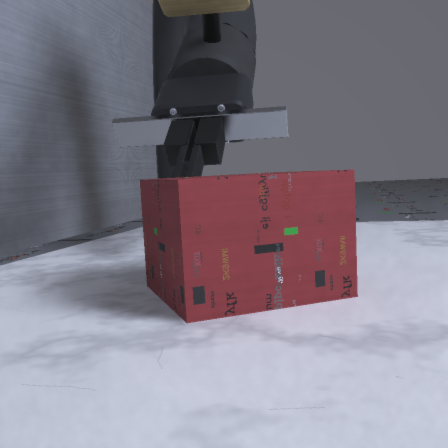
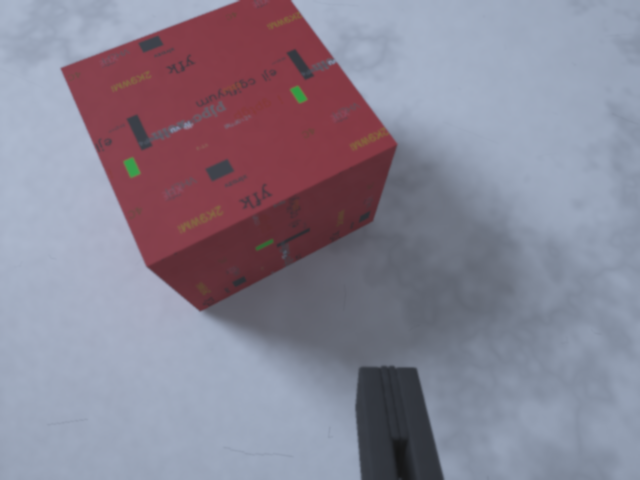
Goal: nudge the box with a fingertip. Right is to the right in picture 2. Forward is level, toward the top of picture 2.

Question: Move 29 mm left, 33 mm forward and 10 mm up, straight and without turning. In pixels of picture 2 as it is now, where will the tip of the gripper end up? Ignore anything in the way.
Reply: [264, 241]

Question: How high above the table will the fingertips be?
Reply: 56 mm

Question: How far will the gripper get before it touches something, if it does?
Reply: All the way

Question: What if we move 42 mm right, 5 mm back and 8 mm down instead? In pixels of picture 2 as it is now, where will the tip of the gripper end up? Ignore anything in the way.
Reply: [543, 410]

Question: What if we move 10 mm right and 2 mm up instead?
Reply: [429, 386]
